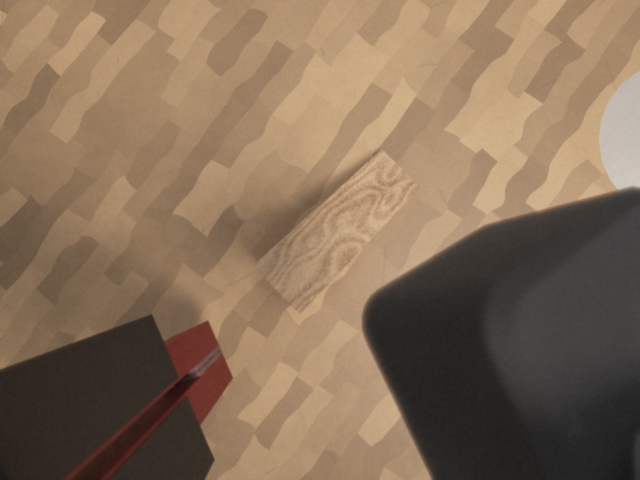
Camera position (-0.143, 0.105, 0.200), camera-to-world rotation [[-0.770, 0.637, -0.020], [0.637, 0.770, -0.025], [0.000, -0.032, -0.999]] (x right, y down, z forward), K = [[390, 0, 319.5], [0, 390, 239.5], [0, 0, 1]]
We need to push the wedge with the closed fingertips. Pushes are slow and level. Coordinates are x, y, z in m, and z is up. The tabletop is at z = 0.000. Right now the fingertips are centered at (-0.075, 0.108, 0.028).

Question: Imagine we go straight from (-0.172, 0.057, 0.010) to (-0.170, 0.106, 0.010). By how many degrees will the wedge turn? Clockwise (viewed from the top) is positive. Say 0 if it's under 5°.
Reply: 43
